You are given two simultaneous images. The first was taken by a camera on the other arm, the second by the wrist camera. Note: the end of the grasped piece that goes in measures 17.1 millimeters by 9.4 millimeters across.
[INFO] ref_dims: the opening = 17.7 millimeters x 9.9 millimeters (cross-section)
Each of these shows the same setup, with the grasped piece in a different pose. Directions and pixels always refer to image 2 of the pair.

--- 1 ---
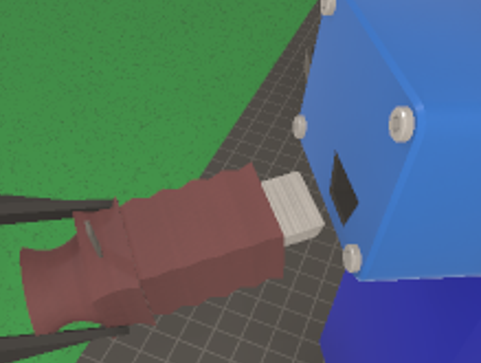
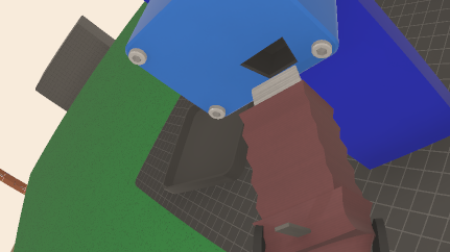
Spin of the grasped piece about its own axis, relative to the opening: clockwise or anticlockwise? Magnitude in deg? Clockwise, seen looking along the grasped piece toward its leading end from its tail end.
11 deg clockwise
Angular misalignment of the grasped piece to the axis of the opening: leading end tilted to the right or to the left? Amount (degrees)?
15 deg left
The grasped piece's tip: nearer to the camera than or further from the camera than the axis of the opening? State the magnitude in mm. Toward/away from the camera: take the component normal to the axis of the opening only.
3 mm further
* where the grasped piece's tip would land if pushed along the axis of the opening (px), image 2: [281, 68]

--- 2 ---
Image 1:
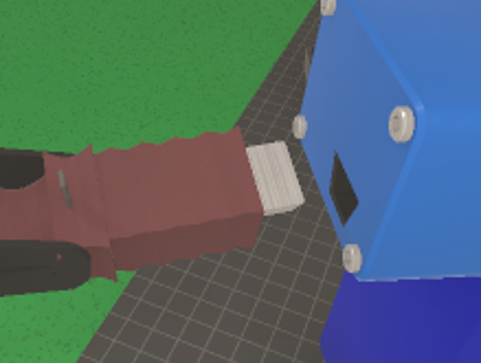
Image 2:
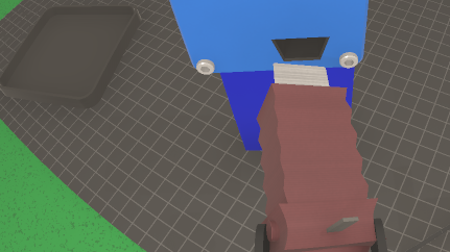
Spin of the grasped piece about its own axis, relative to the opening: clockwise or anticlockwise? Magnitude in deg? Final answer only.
20 deg clockwise
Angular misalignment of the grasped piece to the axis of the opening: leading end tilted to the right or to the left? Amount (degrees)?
6 deg left
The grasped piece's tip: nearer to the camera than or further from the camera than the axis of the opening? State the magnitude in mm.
2 mm nearer
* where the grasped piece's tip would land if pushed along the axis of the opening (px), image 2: [295, 44]

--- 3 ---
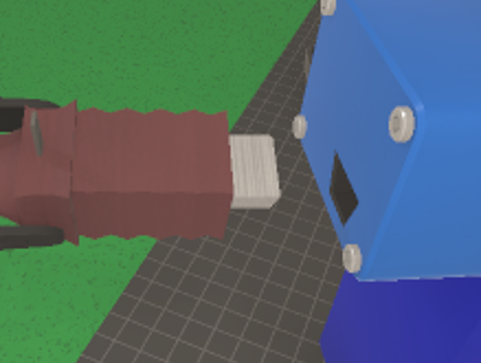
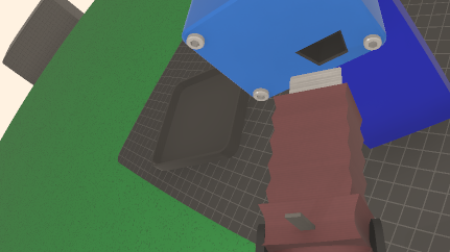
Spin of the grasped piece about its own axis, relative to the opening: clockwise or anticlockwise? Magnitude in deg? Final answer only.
15 deg clockwise
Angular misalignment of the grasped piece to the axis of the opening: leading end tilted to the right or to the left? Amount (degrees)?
3 deg right
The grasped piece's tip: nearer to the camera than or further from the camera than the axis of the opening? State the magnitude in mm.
5 mm nearer
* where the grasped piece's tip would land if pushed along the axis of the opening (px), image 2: [317, 41]

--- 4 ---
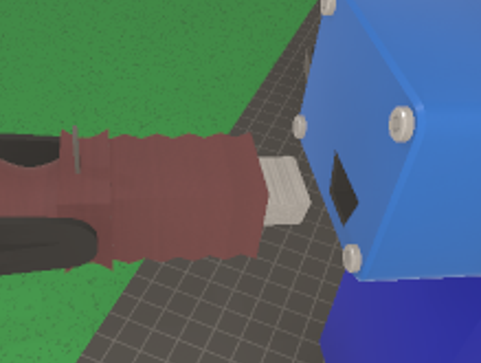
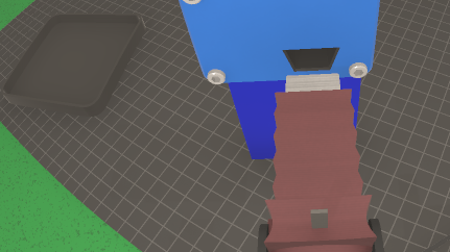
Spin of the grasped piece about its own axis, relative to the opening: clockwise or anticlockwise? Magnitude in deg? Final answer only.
0 deg
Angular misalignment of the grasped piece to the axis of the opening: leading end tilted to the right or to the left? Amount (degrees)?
0 deg
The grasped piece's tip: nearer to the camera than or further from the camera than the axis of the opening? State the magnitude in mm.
0 mm
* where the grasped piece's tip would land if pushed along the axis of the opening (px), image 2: [311, 60]

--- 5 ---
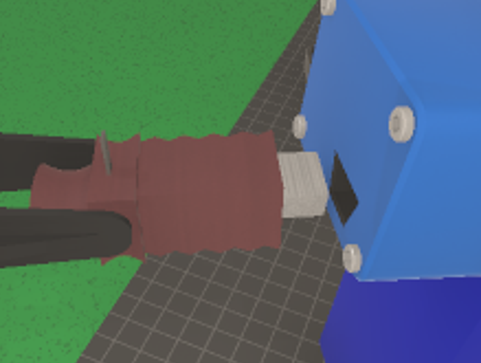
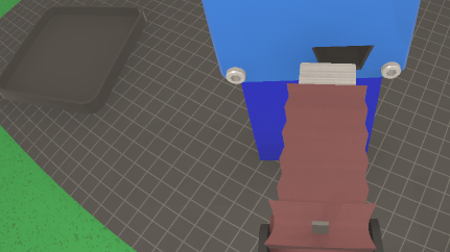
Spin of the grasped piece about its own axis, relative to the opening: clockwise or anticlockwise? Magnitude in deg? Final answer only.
1 deg anticlockwise
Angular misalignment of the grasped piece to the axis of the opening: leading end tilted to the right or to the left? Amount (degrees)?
6 deg right
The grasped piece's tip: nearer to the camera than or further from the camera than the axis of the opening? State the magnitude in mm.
2 mm further
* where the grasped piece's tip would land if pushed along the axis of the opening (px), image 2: [327, 63]

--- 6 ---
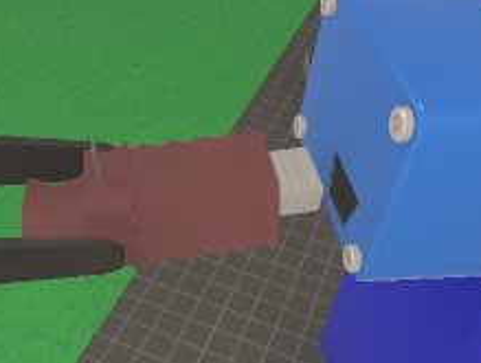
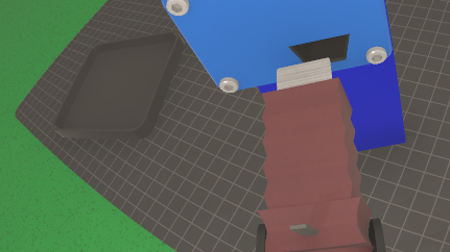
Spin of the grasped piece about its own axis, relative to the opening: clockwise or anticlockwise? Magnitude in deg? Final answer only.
1 deg anticlockwise
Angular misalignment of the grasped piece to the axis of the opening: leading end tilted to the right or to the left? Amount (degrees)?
2 deg left
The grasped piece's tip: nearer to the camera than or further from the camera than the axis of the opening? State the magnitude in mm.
3 mm further
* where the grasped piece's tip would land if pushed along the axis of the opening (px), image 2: [306, 58]
